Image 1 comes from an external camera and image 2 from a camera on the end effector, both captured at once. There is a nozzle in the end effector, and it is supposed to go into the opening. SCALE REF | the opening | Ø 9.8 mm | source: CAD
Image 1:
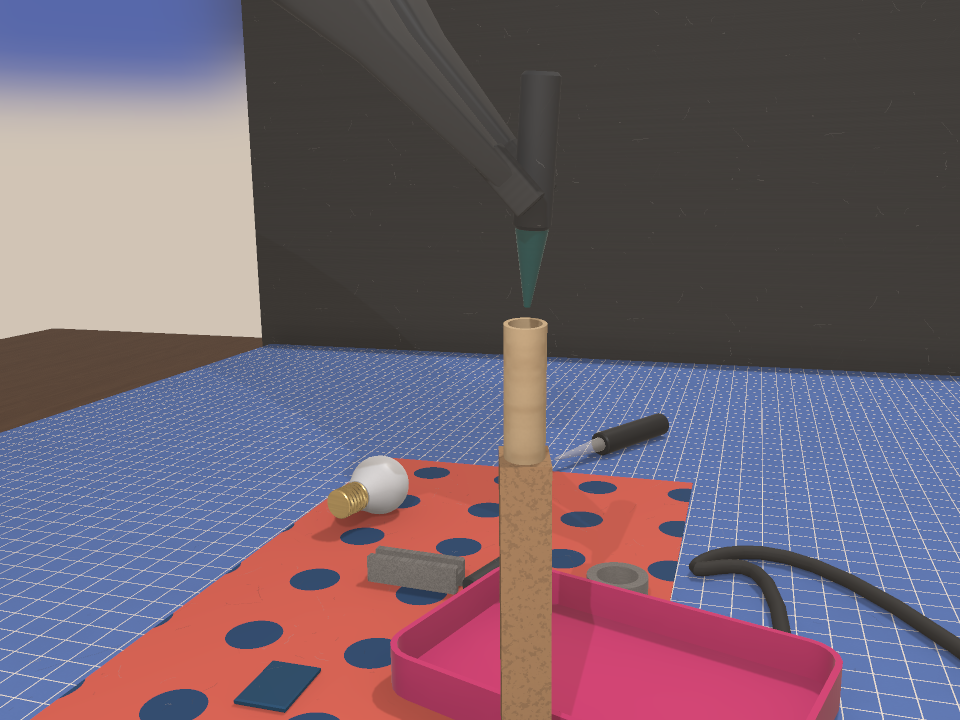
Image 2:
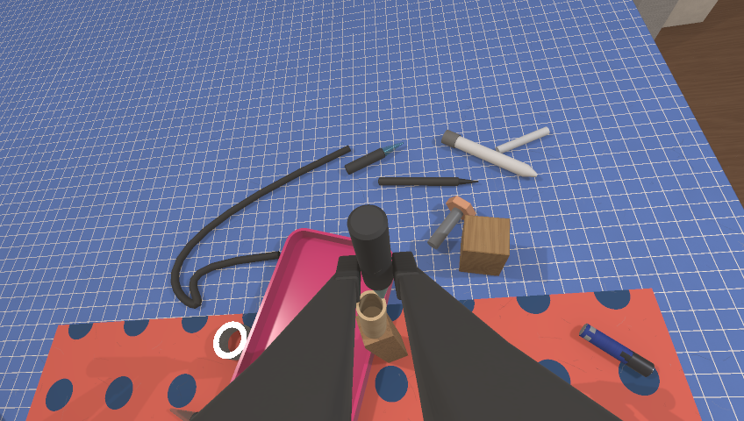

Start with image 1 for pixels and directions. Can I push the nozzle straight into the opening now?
Not yet. Tilt the nozzle's rear end 3 deg to the left and 2 deg toward the viewer, pivoting on its leading end. Move the nozzle 5 mm away from the viewer. Then guide it straight in.
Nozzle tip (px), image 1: [527, 306]
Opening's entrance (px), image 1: [525, 323]
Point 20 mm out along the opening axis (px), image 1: [525, 253]
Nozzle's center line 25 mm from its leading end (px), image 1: [532, 215]
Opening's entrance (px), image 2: [370, 305]
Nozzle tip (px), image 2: [382, 296]
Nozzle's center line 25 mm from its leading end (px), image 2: [377, 273]
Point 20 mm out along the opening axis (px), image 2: [368, 291]
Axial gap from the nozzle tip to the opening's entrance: 6 mm
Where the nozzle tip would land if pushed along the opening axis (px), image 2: [382, 300]
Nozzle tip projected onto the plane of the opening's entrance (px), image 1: [527, 328]
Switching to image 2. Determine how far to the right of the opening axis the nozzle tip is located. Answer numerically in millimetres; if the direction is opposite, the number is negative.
5
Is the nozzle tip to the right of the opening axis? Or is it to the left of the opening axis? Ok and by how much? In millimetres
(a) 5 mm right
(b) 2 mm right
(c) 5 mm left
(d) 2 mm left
a
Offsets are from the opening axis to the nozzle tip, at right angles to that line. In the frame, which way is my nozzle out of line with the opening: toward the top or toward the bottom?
top
